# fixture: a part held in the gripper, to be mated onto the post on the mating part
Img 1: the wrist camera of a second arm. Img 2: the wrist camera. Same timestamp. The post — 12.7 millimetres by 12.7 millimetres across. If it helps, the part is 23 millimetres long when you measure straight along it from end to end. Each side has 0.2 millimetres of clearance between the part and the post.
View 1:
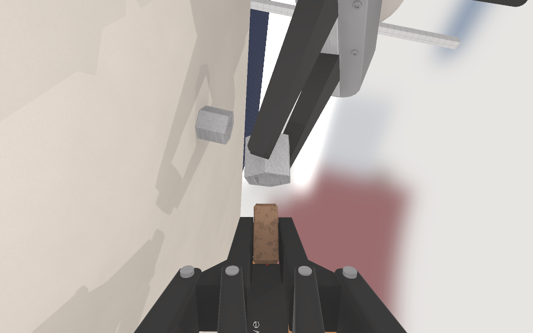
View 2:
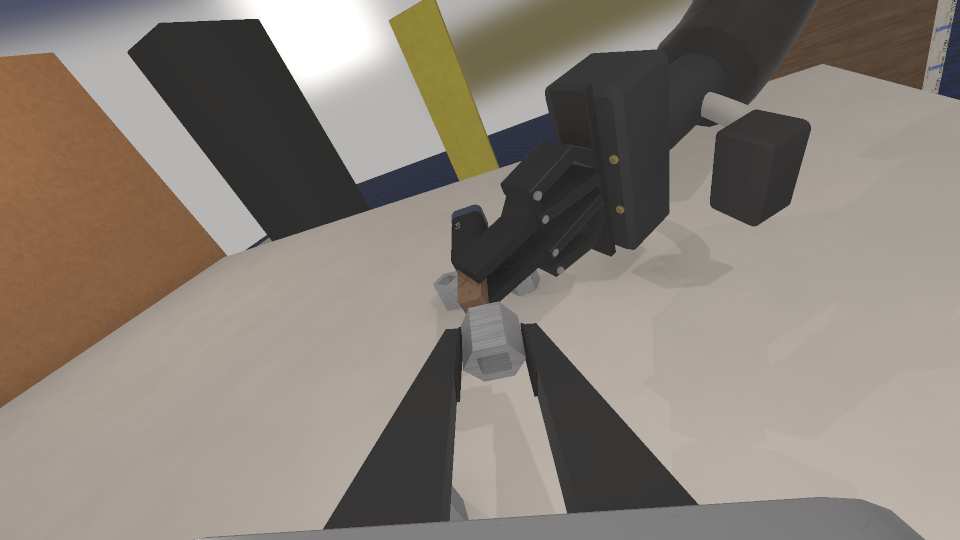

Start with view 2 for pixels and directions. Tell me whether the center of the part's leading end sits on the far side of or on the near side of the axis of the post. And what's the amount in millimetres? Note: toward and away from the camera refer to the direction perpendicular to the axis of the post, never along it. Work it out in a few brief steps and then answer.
View 2: leading end at (488, 320), post at (473, 306)
View 1: leading end at (268, 180), post at (265, 205)
Let g be the gap along the axis, d the offset away from view 2's camera, and s the offset to the right in view 2
s ≈ 6.8 mm
In view 2 it looks 6.8 mm out along the axis: 0.76 g + 0.65 d - 0.02 s = 6.8
In view 1 it looks 1.4 mm across the axis (right is positive): -0.96 d - 0.29 s = 1.4
Solving: g = 12.1 mm, d = -3.5 mm
Answer: 3.5 mm to the near side
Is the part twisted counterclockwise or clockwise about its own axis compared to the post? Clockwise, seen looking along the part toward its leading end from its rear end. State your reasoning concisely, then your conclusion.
Across its leading end, its midline runs from (461, 326) to (515, 315)
Matched to the post, that would run from (463, 329) to (514, 312)
So it's rolled about 9° clockwise
Answer: Clockwise
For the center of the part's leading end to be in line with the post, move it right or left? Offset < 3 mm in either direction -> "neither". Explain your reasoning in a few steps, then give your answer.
Leading end at (488, 320), post at (473, 306)
Gap along the axis ≈ 12.2 mm
Pushed straight on, it lands at (487, 301)
Its miss has a component of 13.9 px right
Scale that way ≈ 2.04 px/mm
Offset = 13.9 / 2.04 = 6.8 mm
Answer: Left
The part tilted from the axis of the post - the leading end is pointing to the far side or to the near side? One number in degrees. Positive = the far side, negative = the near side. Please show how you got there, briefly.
Leading end at (488, 320)
20 mm back along its center line: (493, 357)
If it were straight, that would be at (491, 358)
The difference has a component of 0.7 px to the near side
At about 1.32 px/mm, that's 0.7 / 1.32 = 0.5 mm
Its rear end leans asin(0.5 / 20) = 1° that way, so its leading end points to the far side
Answer: 1
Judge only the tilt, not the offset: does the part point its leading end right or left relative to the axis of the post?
Left
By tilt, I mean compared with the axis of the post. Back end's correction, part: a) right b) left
b
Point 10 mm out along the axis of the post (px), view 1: (265, 188)
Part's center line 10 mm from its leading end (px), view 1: (268, 163)
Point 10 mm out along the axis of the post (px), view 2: (474, 322)
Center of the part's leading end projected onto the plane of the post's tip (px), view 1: (268, 202)
